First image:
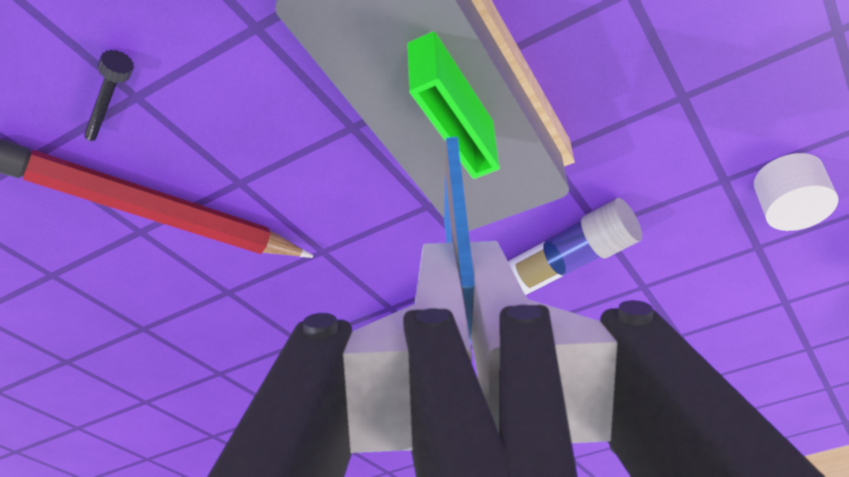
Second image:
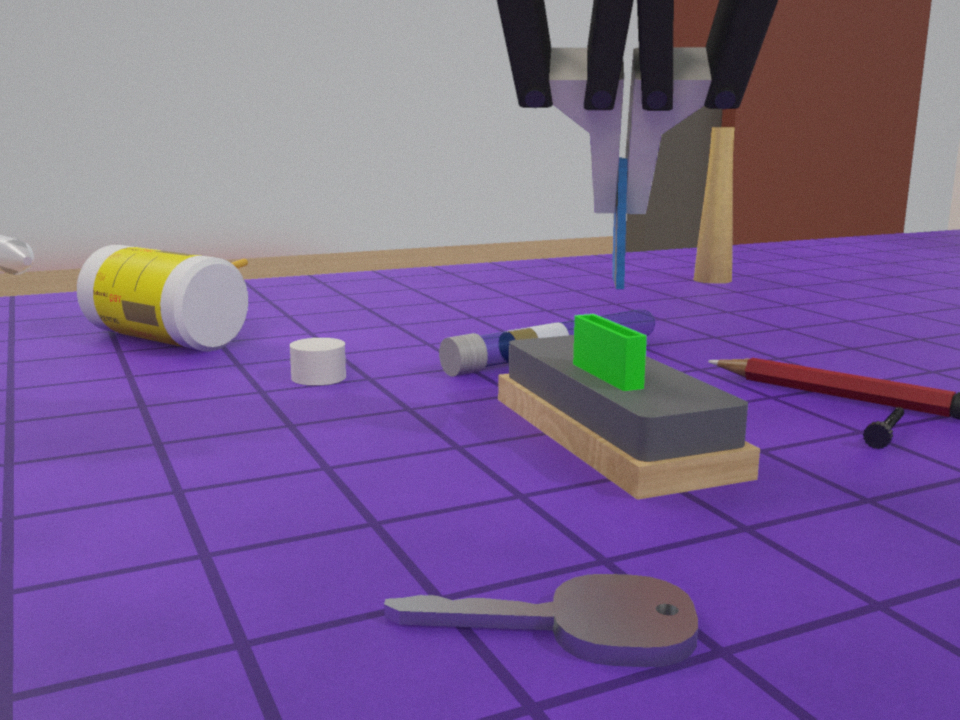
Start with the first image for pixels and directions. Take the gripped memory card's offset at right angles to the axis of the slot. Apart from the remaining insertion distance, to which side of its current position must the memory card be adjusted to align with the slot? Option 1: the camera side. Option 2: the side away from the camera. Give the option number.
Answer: 1
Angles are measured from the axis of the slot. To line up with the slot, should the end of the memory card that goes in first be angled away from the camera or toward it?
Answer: away
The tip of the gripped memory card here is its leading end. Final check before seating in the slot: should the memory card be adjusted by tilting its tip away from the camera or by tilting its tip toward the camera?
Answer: It should be adjusted by tilting its tip 2° away from the camera.
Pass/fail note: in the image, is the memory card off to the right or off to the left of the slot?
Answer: Off to the left
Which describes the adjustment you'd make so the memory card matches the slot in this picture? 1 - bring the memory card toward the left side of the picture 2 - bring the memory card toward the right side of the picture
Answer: 2
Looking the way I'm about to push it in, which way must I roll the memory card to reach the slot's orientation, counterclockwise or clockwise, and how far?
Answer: Counterclockwise, 27°.
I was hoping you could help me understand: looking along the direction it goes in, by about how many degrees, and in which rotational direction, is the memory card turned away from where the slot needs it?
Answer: 27° clockwise
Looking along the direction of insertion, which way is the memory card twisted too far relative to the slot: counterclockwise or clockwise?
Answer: clockwise
